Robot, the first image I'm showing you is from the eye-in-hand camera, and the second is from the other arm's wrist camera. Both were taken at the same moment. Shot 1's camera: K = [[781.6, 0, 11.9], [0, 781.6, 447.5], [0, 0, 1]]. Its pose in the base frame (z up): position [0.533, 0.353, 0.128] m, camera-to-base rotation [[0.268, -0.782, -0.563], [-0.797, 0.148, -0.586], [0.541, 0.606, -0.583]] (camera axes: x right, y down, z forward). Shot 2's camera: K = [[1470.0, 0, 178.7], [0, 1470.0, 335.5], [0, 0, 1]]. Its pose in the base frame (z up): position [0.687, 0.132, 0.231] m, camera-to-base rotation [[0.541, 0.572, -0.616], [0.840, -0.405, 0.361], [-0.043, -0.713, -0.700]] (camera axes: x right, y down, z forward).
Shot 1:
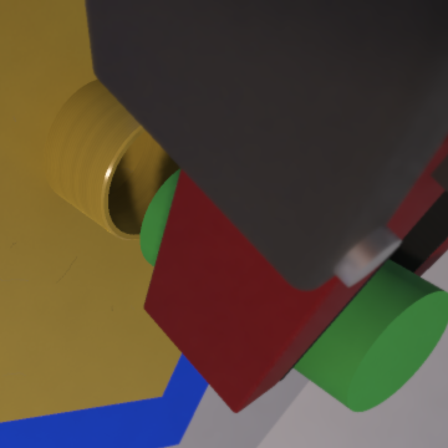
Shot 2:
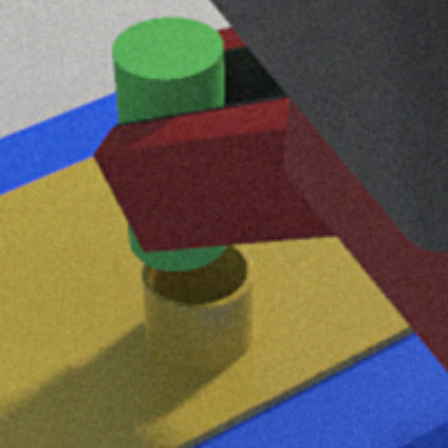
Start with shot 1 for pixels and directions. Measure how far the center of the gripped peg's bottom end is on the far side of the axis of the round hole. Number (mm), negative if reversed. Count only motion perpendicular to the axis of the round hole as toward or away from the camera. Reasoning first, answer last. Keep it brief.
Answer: Shot 1: leading end at x=184, y=215, round hole at x=154, y=180
Shot 2: leading end at x=178, y=238, round hole at x=197, y=270
Let g be the gap along the axis, d the offset away from shot 1's camera, and s the offset downward in shot 1
s ≈ 2.2 mm
In shot 1 it looks 7.6 mm out along the axis: 0.76 g + 0.65 d - 0.01 s = 7.6
In shot 2 it looks -3.5 mm across the axis (right is positive): -0.97 d - 0.23 s = -3.5
Solving: g = 7.4 mm, d = 3.1 mm
So: 3.1

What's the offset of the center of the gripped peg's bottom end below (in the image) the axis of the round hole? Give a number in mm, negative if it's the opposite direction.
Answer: 2.2

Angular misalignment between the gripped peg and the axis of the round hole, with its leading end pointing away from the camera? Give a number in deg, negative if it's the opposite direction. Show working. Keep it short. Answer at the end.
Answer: If it were straight, the gripped peg would be seen about 53° from end-on
It's seen about 53° from end-on
Its rear end leans 53 - 53 = 0°
So: 0

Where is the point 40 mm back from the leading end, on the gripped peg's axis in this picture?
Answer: x=373, y=337

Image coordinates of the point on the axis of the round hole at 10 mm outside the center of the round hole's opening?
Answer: x=193, y=204

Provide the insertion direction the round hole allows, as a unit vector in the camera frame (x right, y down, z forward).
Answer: [-0.54, -0.61, 0.58]

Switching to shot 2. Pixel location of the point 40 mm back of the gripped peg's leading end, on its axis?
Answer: x=168, y=68

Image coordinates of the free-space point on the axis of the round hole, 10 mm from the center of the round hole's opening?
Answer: x=195, y=232

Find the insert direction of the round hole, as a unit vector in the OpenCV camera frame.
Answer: [0.04, 0.71, 0.70]

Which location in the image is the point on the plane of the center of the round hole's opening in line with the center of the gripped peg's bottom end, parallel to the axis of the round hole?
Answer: x=179, y=266

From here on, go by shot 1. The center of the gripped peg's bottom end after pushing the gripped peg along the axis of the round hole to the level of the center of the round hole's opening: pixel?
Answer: x=156, y=197

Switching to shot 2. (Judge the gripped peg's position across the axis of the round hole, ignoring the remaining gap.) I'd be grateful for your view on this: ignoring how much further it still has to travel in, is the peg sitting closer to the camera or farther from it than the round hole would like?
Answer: farther

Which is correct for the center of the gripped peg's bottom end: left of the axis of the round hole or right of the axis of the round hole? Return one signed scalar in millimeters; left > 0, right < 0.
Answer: 3.5

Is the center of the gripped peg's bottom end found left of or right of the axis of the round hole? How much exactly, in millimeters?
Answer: Left, 3.5 mm
